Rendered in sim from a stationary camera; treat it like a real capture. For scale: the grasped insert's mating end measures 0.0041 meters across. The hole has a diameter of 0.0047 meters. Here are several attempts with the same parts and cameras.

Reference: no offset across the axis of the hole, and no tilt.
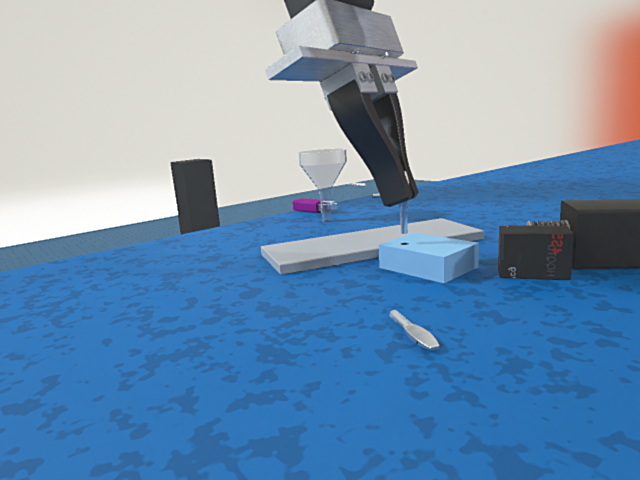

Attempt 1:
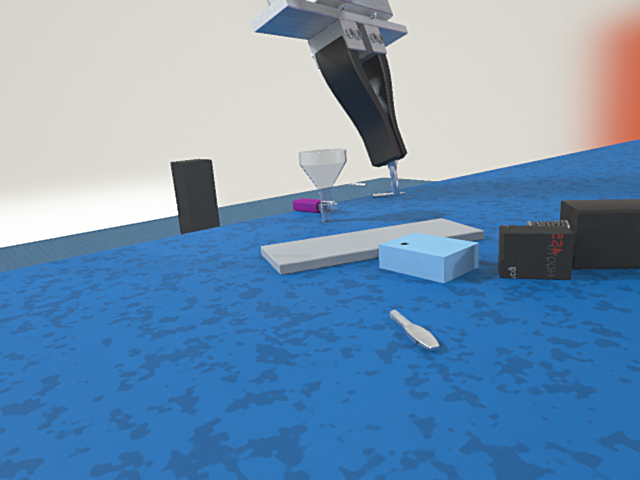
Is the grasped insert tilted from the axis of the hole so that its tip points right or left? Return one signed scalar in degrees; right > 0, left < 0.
+6
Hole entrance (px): (404, 243)
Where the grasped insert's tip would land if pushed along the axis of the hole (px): (398, 242)
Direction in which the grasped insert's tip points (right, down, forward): [0.17, 0.97, 0.17]
